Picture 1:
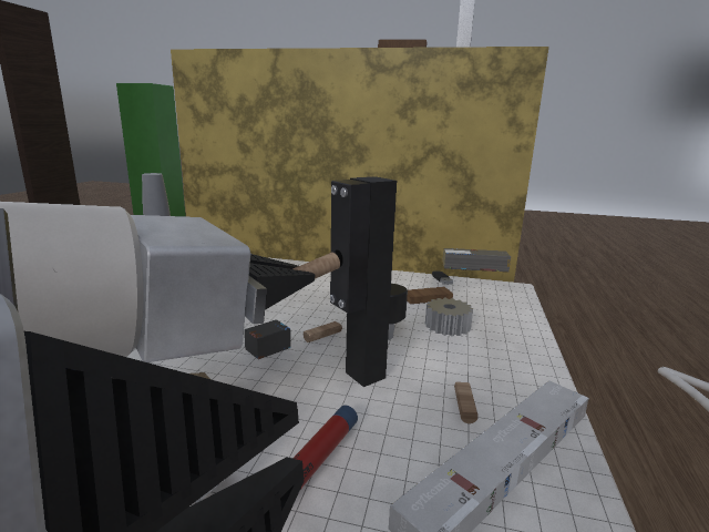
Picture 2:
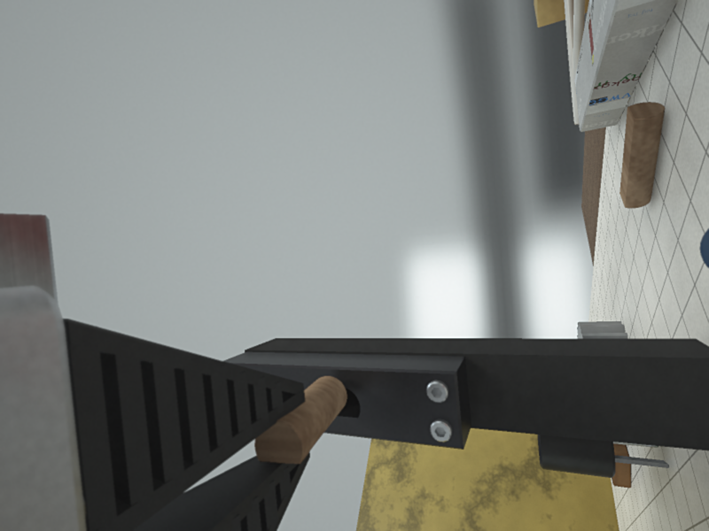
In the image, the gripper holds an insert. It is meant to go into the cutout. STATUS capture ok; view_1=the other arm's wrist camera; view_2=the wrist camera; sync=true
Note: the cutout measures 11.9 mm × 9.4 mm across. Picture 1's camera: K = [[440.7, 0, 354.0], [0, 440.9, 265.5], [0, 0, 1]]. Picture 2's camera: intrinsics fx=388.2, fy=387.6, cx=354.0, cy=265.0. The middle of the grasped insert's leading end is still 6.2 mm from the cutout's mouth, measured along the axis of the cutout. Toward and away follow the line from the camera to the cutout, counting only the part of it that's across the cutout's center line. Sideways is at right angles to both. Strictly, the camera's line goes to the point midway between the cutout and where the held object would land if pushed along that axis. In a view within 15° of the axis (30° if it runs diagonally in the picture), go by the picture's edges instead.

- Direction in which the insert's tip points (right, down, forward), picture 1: [0.77, -0.35, 0.53]
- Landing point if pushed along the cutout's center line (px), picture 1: (342, 258)
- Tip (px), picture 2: (328, 394)

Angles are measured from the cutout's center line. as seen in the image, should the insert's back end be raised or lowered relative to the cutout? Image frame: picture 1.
it should be raised.

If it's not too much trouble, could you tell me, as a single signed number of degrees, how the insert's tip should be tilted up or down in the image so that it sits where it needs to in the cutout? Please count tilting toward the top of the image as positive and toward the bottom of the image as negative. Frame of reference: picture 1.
-11.3°

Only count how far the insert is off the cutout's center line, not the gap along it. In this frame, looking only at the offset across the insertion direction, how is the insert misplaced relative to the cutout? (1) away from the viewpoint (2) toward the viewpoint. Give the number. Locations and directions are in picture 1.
2

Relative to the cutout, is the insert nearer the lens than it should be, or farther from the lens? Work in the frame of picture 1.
Nearer
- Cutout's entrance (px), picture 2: (343, 405)
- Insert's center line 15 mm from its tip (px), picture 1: (316, 268)
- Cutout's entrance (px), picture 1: (338, 258)
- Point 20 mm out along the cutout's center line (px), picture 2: (310, 434)
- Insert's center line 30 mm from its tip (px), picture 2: (288, 436)
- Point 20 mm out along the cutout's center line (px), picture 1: (312, 263)
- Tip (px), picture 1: (335, 260)
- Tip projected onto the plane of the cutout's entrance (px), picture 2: (338, 387)
